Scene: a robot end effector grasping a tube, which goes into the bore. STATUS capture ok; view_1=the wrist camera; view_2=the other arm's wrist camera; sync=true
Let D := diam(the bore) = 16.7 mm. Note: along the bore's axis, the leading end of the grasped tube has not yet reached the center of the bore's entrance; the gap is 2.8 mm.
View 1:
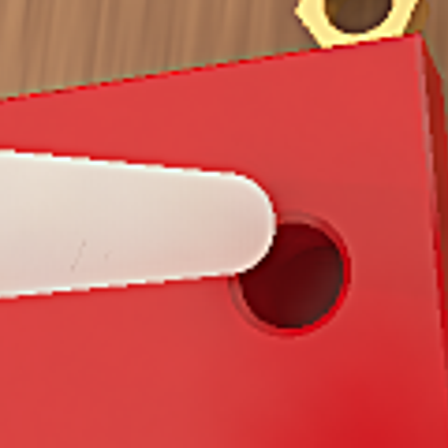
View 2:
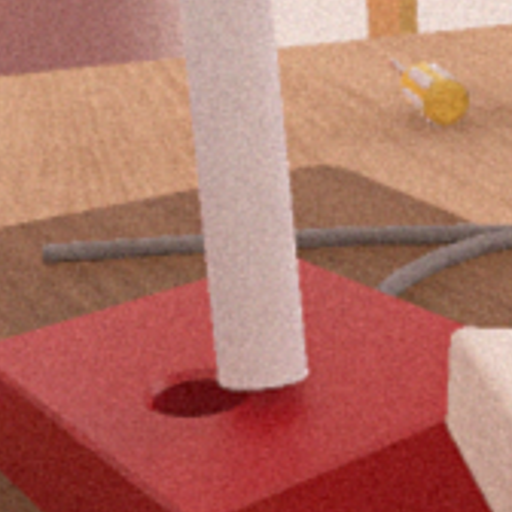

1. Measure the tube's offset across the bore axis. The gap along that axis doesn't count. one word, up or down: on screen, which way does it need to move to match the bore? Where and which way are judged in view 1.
down
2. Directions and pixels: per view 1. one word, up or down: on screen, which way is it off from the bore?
up
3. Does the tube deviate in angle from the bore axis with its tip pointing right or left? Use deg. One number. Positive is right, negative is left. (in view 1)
+5.2
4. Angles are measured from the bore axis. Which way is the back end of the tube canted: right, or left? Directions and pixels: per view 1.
It's canted left.
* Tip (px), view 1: (227, 224)
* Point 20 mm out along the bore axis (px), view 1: (250, 248)
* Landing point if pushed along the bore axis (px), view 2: (264, 392)
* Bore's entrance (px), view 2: (198, 391)
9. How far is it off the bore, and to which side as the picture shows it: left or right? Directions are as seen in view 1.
8.9 mm to the left
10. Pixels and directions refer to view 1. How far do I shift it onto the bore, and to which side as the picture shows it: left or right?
8.9 mm to the right
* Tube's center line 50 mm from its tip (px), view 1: (56, 224)
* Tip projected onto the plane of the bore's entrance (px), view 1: (233, 227)
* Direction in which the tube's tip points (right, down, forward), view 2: [0.10, 0.99, 0.11]
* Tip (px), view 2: (263, 377)
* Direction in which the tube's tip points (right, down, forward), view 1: [0.34, 0.00, 0.94]
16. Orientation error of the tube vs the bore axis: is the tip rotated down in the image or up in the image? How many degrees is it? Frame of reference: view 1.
Up, 11.7°
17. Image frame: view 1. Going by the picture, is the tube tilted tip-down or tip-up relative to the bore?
tip-up
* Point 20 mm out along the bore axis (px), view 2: (187, 285)
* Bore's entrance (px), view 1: (288, 273)
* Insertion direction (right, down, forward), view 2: [0.07, 0.94, 0.33]
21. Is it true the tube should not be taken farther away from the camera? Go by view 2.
No
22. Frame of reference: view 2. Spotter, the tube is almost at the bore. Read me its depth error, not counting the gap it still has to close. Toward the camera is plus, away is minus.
+2.8 mm
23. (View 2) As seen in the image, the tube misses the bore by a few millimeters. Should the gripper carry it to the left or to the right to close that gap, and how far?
To the left, 11.4 mm
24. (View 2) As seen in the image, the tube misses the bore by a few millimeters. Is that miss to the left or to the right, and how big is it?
To the right, 11.4 mm
